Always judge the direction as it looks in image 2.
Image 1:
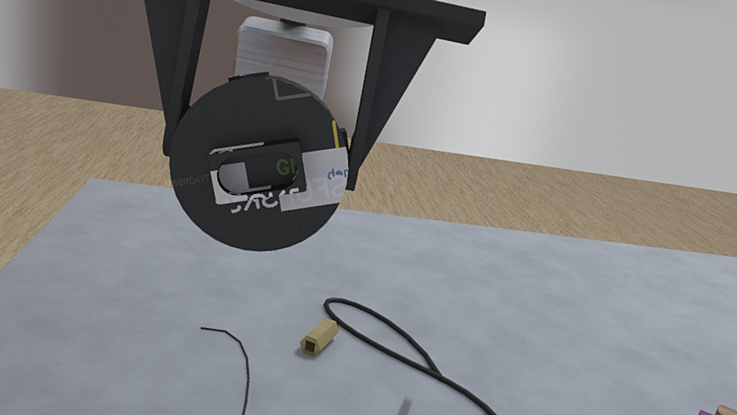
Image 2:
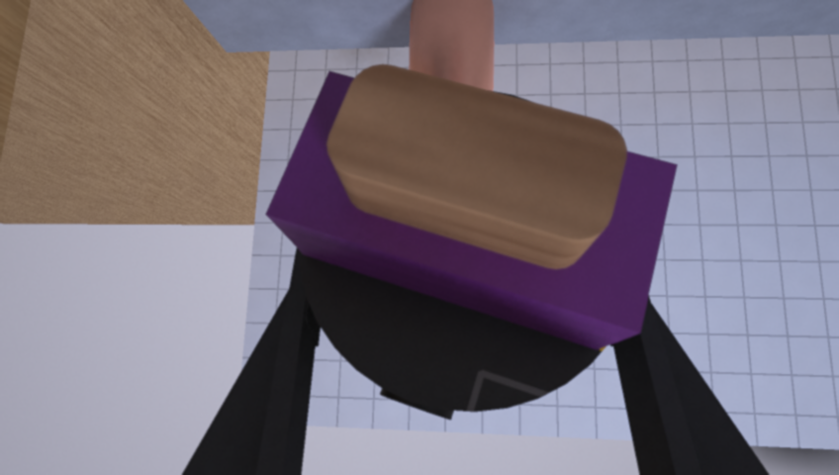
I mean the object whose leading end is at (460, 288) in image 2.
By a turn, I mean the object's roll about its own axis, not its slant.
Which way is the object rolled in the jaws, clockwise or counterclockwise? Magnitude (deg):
clockwise, 18.8°

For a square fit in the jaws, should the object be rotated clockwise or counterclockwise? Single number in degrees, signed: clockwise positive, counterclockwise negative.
-18.8

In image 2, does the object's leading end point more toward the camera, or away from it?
away
